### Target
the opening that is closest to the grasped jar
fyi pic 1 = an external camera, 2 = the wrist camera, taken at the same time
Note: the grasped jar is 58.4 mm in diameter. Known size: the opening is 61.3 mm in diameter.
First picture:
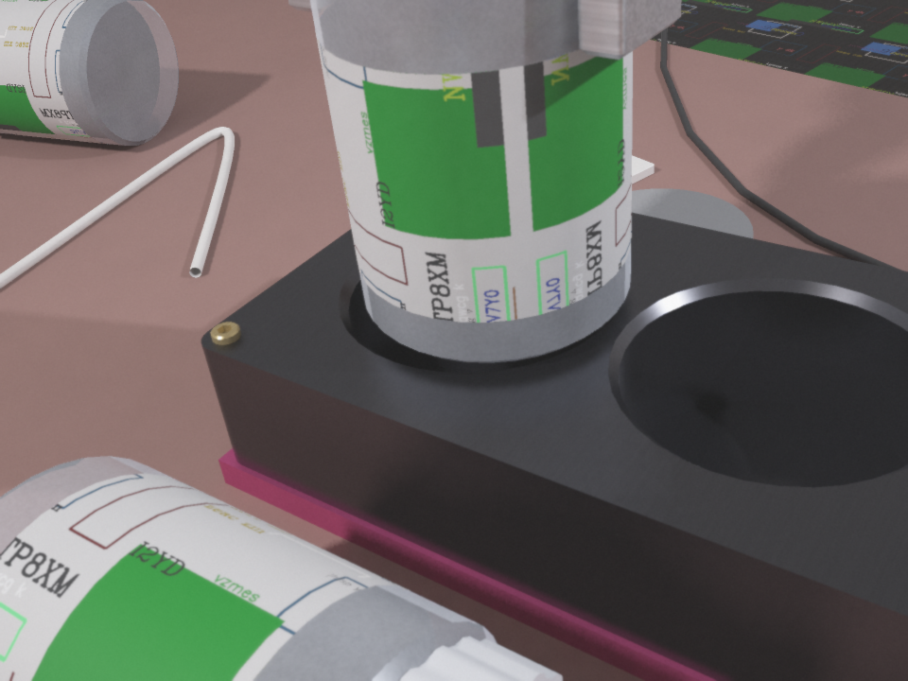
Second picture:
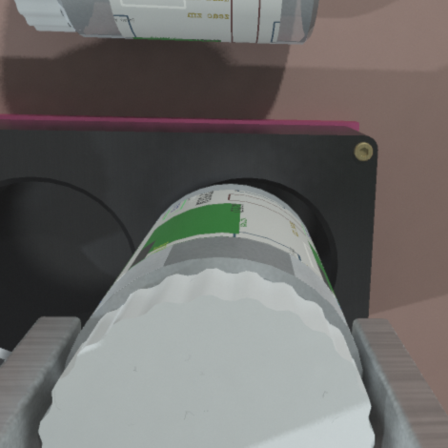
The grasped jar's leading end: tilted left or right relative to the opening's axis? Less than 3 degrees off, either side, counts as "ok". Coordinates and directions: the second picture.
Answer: ok
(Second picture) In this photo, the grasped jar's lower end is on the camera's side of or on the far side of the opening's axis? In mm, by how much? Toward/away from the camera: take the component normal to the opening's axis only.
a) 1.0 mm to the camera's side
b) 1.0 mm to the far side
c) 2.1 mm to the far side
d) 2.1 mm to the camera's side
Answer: d
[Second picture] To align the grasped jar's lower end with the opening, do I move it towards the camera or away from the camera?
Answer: away
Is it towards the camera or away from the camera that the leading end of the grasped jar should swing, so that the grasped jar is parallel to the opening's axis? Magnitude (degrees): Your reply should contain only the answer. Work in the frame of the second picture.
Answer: towards, 2 degrees
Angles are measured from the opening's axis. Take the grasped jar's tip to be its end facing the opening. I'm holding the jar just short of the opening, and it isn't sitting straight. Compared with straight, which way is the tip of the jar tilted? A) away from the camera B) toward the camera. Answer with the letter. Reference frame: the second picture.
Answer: A
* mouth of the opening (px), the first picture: (481, 285)
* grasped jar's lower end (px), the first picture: (496, 285)
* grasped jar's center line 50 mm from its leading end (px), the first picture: (477, 70)
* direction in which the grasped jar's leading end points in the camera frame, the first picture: [0.10, 0.79, 0.60]
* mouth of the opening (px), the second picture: (246, 269)
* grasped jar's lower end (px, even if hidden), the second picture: (230, 266)
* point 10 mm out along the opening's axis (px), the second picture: (247, 280)
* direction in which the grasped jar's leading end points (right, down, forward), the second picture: [-0.11, -0.14, 0.98]
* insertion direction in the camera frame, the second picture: [-0.14, -0.17, 0.98]
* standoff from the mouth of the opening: 2.6 mm
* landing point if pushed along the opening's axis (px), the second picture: (230, 264)
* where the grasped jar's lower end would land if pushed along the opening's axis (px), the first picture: (497, 295)
